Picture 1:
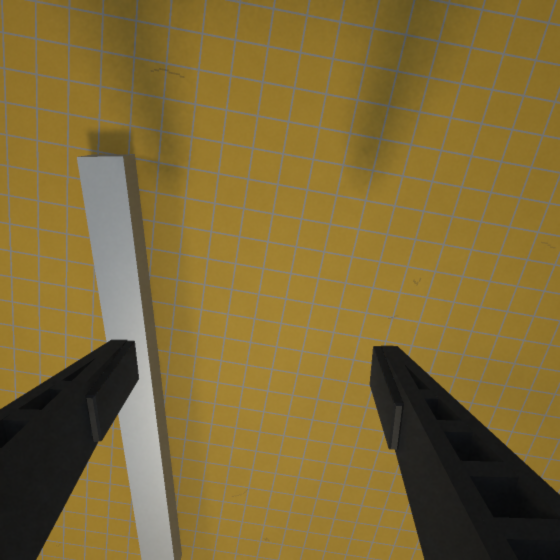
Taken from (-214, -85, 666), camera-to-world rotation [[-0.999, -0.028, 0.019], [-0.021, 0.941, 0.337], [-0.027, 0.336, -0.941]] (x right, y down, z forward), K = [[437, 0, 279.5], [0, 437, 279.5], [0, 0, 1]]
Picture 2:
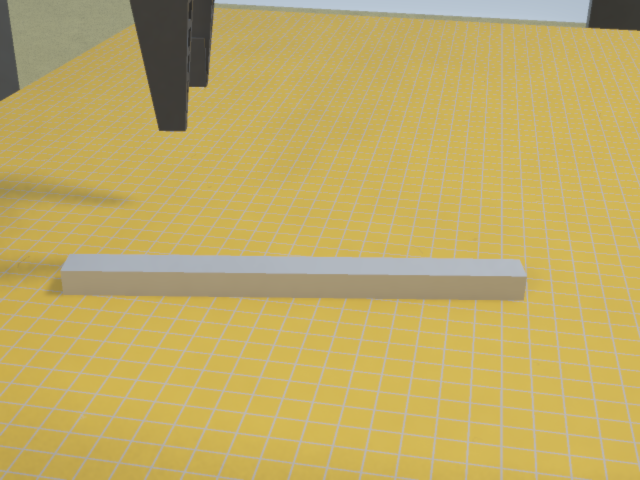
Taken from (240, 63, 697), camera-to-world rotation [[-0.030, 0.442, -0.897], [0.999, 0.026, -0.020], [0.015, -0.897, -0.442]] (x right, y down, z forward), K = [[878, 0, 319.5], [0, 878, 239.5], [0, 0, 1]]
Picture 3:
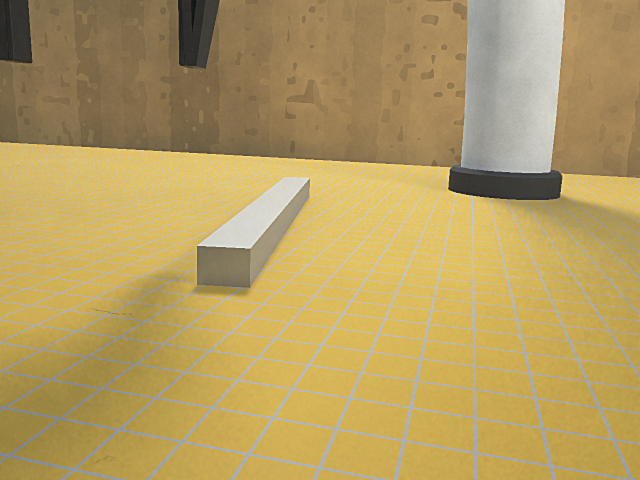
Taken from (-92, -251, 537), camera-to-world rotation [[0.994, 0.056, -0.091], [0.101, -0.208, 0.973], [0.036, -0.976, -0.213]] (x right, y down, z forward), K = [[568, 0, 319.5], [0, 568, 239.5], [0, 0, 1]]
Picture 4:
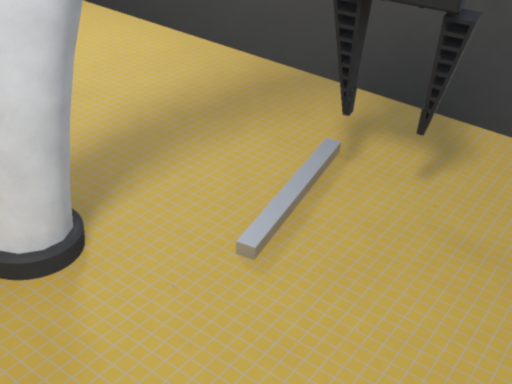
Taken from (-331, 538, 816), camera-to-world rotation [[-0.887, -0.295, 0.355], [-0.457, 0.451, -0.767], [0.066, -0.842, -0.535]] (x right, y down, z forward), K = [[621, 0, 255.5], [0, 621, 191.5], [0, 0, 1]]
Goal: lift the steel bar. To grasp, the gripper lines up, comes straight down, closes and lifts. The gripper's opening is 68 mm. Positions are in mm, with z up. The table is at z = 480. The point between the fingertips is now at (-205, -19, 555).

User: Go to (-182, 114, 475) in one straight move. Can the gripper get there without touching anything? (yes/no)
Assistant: no
